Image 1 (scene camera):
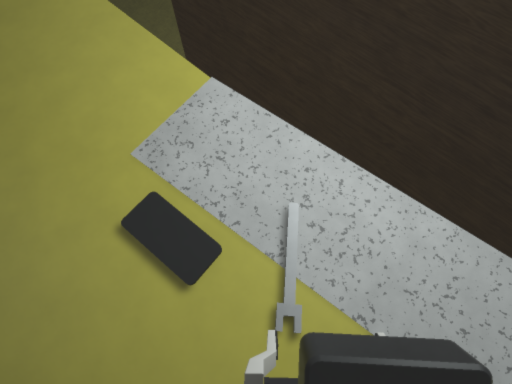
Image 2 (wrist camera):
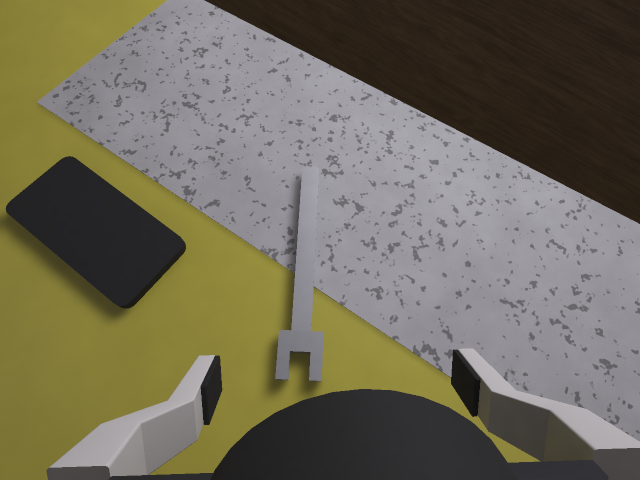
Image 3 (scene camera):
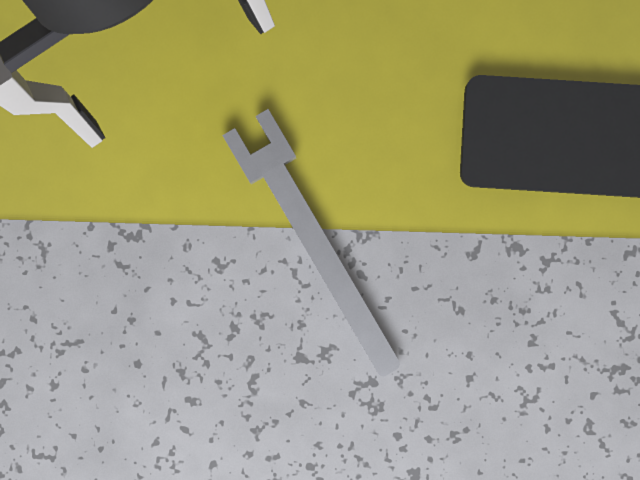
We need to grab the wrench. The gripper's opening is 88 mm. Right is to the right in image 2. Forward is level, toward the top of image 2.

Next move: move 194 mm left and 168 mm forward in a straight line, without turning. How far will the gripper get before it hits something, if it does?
All the way
